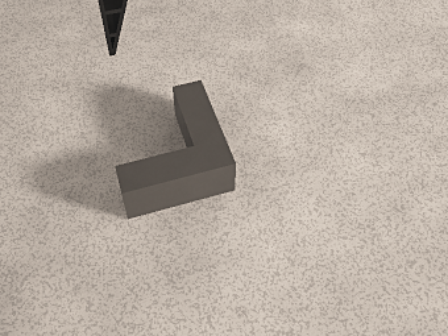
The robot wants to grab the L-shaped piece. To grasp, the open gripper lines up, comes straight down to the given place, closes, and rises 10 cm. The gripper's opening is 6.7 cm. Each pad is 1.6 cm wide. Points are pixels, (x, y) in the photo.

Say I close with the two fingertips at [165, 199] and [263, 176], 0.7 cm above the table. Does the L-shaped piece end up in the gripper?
No.
